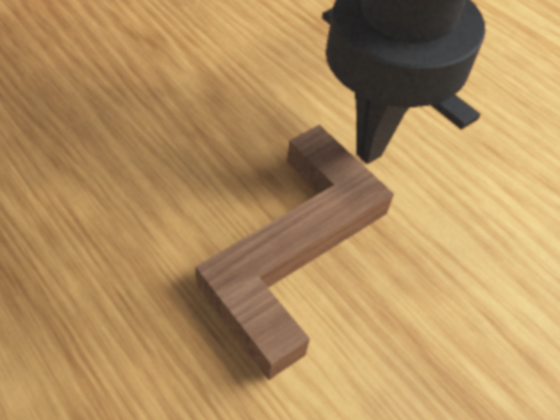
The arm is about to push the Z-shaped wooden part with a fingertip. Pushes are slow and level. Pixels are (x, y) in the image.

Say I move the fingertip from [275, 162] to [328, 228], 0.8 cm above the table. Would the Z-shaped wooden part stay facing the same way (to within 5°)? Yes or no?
No

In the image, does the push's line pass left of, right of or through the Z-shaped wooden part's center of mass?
Right of it

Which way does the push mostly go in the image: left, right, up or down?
down
